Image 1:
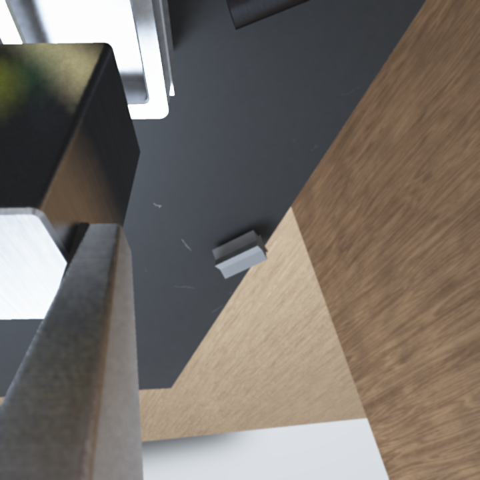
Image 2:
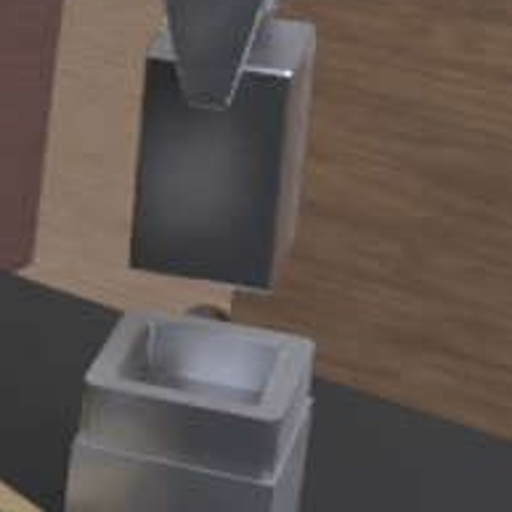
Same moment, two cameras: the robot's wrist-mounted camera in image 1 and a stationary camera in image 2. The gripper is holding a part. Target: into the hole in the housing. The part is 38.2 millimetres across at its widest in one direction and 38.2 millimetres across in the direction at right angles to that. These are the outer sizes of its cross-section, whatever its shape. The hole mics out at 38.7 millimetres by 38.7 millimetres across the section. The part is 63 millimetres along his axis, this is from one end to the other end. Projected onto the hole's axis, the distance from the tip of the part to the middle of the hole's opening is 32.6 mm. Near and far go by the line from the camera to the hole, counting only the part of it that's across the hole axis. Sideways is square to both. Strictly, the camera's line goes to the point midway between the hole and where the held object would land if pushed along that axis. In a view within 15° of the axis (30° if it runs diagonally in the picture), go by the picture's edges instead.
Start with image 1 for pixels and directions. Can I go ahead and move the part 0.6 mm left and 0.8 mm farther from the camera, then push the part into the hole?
Yes. It's already straight, so go ahead.
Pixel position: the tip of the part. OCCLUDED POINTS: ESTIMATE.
x=66, y=105
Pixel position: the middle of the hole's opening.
x=85, y=55
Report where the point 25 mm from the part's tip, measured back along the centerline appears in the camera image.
x=41, y=157
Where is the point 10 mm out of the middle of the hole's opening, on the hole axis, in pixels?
x=79, y=69
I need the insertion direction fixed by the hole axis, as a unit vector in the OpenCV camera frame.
[-0.05, -0.78, 0.62]
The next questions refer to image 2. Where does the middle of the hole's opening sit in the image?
x=201, y=360
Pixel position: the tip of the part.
x=212, y=252
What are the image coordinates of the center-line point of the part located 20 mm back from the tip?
x=218, y=186
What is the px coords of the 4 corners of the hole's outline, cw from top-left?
x=149, y=319, x=285, y=345, x=256, y=405, x=115, y=376
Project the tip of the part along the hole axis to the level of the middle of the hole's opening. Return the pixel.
x=201, y=358
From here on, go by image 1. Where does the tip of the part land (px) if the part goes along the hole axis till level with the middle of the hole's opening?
x=87, y=54
